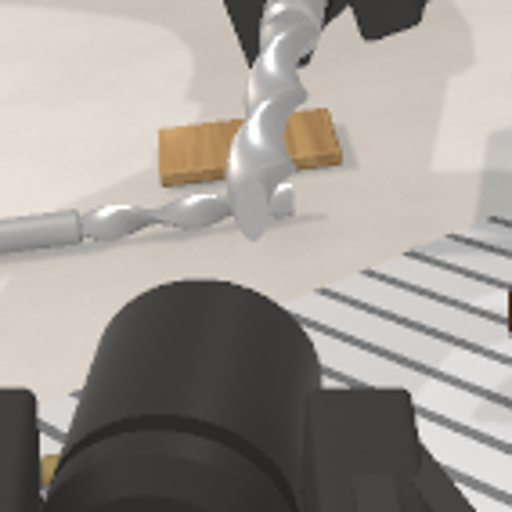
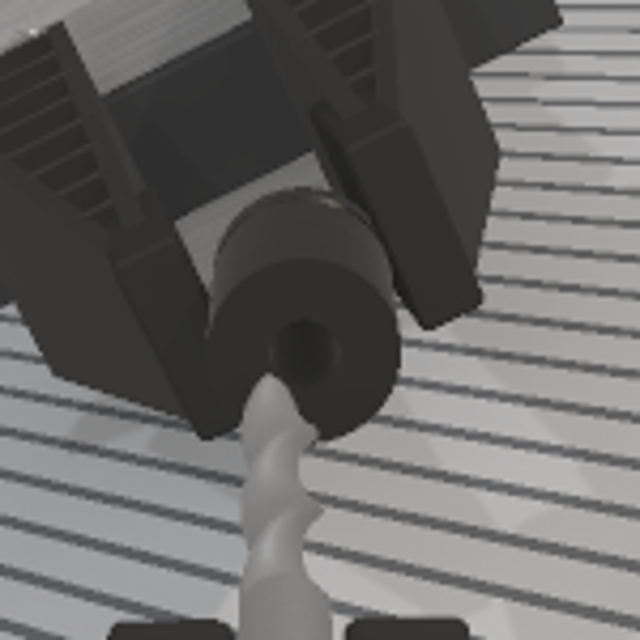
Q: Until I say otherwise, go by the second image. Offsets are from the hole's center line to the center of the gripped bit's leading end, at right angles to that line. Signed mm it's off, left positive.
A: 2 mm

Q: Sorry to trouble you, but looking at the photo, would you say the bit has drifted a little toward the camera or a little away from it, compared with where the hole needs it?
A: toward

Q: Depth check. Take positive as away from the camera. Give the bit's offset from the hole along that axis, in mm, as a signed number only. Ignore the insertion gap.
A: -3

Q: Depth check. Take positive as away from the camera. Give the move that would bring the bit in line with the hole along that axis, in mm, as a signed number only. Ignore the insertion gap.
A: +3
